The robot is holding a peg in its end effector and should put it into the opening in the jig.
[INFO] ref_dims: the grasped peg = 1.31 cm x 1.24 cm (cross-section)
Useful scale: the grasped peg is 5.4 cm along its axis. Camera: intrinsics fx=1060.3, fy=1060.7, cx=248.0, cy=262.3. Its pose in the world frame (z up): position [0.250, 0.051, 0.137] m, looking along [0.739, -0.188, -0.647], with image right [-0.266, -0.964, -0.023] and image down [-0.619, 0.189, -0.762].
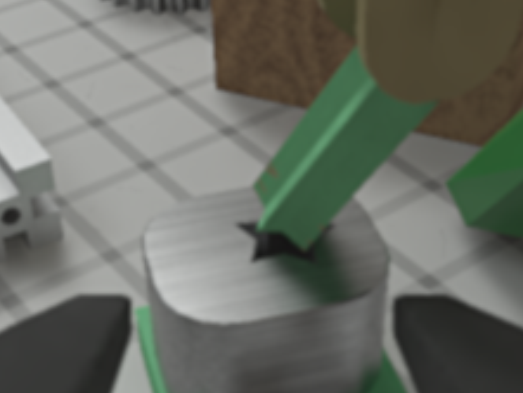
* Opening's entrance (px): [284, 234]
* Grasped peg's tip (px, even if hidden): [284, 215]
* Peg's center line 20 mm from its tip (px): [344, 142]
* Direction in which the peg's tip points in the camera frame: [-0.40, 0.47, 0.79]
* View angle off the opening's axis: 51°
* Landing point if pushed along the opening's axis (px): [284, 227]
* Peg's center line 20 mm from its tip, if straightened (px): [284, 104]

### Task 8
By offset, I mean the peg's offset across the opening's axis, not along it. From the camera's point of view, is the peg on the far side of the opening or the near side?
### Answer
The far side

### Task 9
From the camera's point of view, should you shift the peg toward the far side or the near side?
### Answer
The near side

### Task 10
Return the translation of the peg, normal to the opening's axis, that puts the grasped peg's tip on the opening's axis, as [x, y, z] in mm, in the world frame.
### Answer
[-1.7, 0.5, 0.0]

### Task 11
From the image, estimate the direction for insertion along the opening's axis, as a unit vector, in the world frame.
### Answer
[0.00, 0.00, -1.00]

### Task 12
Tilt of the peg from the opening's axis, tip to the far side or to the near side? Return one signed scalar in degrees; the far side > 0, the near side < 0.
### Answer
18

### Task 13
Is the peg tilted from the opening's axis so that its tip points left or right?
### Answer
Left

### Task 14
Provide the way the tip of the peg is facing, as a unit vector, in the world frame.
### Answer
[0.39, 0.32, -0.86]

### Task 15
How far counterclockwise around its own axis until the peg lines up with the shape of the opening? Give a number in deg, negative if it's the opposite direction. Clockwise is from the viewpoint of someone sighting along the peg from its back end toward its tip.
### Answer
5

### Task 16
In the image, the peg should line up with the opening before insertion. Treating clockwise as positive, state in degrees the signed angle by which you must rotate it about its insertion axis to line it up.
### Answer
-5°
